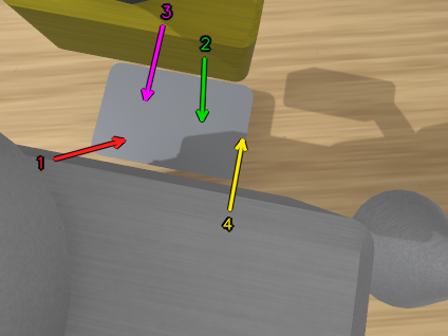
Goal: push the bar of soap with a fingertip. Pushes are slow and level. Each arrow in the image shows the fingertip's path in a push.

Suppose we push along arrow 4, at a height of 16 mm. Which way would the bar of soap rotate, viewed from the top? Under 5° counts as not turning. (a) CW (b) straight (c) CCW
c
